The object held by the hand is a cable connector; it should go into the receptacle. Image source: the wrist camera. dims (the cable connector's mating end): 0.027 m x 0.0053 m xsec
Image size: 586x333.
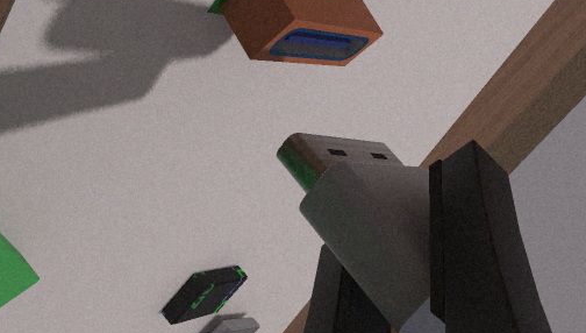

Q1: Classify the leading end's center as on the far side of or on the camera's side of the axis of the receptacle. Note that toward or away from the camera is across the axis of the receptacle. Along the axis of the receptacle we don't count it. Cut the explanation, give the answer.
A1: Camera's side

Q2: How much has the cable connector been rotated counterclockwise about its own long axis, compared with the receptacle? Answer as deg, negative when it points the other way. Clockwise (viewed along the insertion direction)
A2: 0

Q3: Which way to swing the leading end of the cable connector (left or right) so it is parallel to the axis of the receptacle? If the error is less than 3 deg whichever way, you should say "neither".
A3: Right

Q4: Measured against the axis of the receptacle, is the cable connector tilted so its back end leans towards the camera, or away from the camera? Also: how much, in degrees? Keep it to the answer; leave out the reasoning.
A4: Towards, 15 deg

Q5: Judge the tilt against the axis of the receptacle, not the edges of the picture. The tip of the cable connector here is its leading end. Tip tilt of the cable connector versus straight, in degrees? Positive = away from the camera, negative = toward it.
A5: +15°
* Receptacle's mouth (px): [322, 45]
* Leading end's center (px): [334, 149]
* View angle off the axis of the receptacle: 70 deg
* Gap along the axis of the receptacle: 21 mm
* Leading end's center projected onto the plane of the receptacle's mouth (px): [270, 42]
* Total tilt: 17 deg
